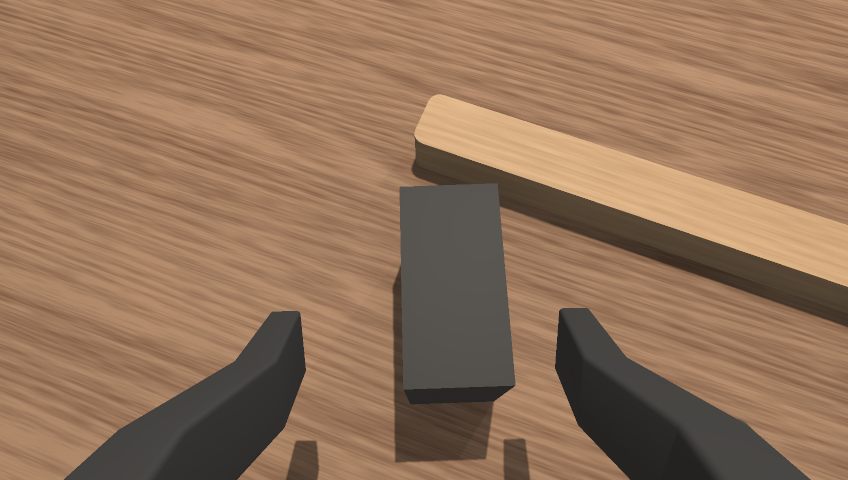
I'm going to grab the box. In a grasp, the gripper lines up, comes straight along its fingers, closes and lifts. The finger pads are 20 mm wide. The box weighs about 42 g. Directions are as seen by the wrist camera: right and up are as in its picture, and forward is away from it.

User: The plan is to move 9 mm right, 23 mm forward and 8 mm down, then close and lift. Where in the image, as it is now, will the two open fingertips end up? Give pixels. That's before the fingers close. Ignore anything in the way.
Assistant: (345, 354) and (567, 352)

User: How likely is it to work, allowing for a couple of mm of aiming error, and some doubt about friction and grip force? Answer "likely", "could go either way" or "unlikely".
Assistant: likely

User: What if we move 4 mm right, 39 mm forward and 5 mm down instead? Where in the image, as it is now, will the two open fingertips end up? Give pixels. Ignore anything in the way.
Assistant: (337, 336) and (541, 334)

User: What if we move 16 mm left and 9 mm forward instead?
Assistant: (257, 337) and (496, 334)

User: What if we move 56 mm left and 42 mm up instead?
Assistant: (108, 195) and (361, 192)

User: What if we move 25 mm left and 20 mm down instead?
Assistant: (217, 412) and (470, 410)

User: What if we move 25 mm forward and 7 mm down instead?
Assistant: (321, 348) and (540, 346)

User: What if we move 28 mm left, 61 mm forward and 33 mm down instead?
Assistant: (267, 397) and (450, 395)

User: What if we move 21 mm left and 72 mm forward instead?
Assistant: (290, 310) and (464, 308)
